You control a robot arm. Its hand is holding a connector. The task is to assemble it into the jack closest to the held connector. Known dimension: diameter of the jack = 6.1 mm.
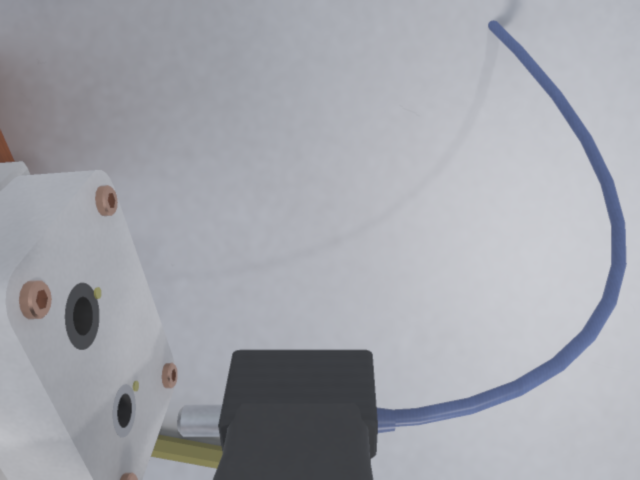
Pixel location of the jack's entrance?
[124, 410]

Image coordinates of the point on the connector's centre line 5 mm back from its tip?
[207, 420]

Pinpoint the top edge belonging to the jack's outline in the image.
[125, 393]

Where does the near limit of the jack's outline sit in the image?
[116, 410]

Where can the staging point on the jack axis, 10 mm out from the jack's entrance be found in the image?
[177, 408]

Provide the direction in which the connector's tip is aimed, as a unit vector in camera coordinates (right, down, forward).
[-1.00, 0.00, 0.01]

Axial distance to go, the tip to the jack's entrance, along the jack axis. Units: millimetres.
10.3 mm

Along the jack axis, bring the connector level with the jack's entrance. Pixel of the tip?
[125, 422]

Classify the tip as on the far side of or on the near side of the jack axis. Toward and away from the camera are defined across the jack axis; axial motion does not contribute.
far side
